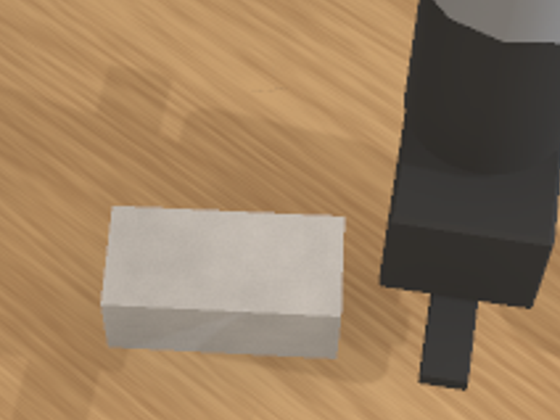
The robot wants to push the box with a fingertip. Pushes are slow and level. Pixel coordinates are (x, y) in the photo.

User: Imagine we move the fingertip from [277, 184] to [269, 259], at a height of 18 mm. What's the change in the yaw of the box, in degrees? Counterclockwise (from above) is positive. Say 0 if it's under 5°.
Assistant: -20
